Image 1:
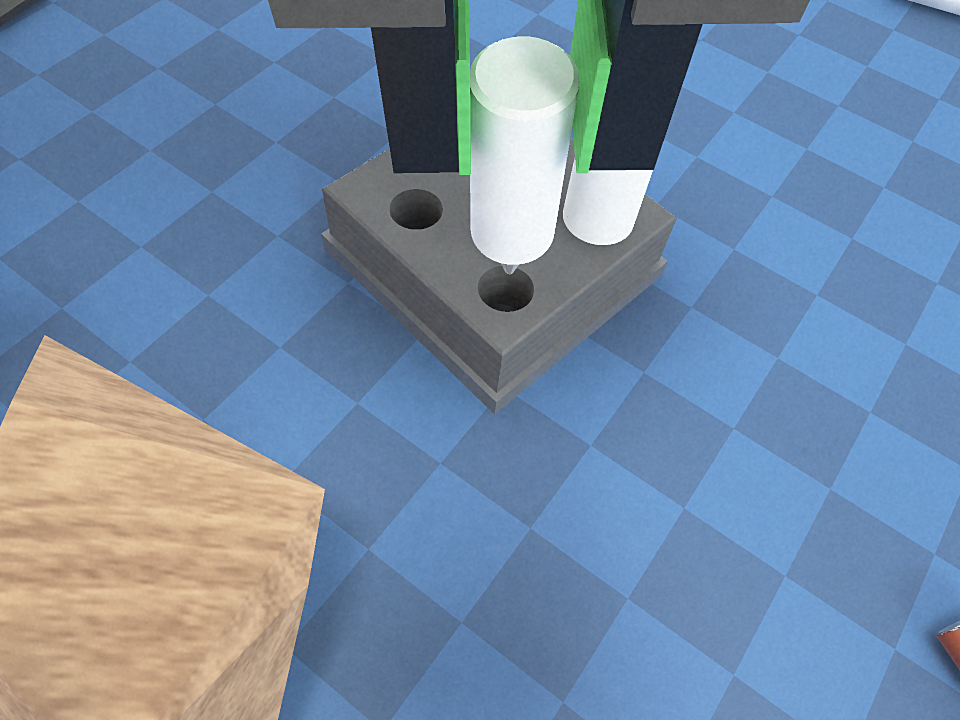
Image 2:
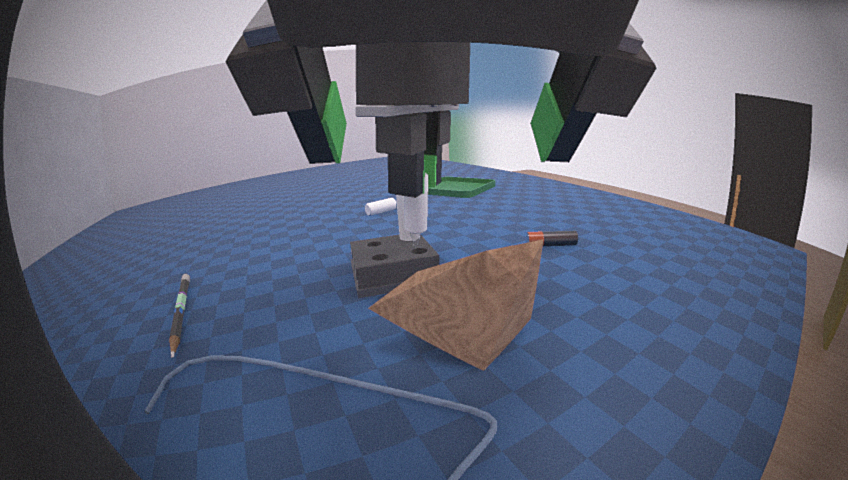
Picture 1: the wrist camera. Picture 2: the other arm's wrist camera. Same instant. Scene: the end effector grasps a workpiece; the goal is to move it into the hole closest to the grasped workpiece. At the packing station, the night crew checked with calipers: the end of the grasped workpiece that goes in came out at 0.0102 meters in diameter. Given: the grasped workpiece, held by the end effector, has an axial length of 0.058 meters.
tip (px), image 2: [415, 247]
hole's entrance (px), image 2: [419, 250]

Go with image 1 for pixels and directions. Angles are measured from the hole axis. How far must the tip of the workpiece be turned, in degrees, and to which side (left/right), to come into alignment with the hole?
1.9 degrees, left

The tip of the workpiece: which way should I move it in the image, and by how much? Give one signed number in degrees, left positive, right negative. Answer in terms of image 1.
1.9°
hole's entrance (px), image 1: [505, 288]
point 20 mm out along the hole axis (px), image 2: [417, 225]

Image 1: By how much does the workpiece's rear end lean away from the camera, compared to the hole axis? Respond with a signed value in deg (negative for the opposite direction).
-6.6

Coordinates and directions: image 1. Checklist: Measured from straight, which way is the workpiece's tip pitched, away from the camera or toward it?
The tip is pitched 6.6° away from the camera.
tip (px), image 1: [509, 270]
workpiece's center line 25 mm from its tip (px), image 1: [514, 202]
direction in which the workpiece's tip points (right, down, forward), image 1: [0.00, 0.41, 0.91]
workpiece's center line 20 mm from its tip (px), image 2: [415, 223]

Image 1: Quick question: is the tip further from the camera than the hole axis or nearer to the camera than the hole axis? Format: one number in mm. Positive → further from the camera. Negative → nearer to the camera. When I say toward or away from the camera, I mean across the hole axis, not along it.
3.5

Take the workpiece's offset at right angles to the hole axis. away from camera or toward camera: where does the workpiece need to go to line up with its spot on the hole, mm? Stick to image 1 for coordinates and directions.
toward camera, 3.5 mm
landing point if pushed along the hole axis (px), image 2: [415, 250]
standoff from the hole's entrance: 2.0 mm
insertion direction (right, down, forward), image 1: [-0.05, 0.51, 0.86]
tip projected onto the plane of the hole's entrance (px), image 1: [508, 275]

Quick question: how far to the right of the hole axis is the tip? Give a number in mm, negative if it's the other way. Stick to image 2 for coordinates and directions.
-2.7

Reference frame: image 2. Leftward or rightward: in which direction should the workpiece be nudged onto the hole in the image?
Rightward
